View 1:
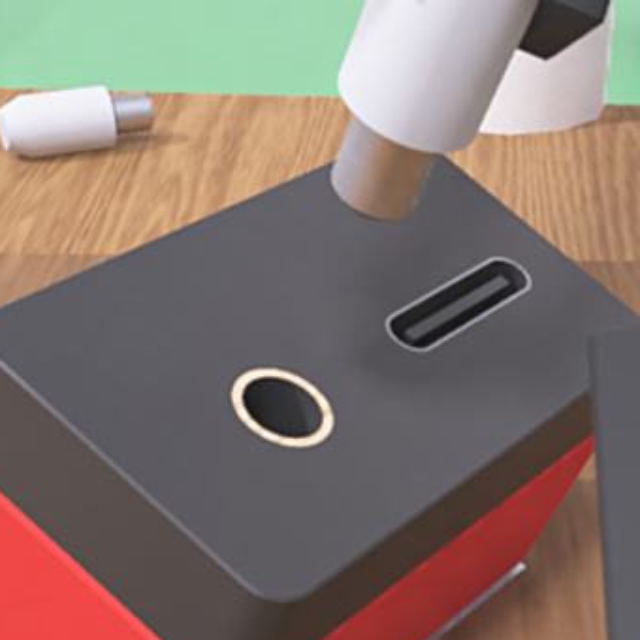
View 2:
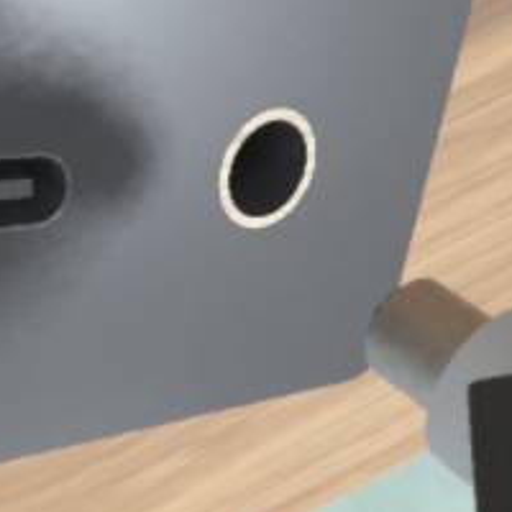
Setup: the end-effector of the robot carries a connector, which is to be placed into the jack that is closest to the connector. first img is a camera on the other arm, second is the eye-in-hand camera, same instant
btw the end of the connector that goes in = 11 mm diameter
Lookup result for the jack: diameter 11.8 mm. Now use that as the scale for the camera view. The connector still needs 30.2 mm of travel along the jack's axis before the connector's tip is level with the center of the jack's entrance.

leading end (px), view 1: [368, 200]
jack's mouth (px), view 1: [282, 407]
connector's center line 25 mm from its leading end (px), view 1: [443, 20]
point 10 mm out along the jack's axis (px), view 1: [306, 353]
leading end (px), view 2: [396, 320]
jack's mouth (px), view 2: [268, 169]
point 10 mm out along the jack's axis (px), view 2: [322, 204]
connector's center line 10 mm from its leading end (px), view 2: [463, 367]
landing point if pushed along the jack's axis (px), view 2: [223, 201]
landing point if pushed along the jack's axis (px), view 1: [292, 376]

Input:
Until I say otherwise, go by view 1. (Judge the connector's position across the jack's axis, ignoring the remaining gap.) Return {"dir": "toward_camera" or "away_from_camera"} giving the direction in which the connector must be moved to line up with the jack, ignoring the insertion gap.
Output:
{"dir": "toward_camera"}

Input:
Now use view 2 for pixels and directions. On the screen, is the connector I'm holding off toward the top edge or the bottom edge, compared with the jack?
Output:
bottom
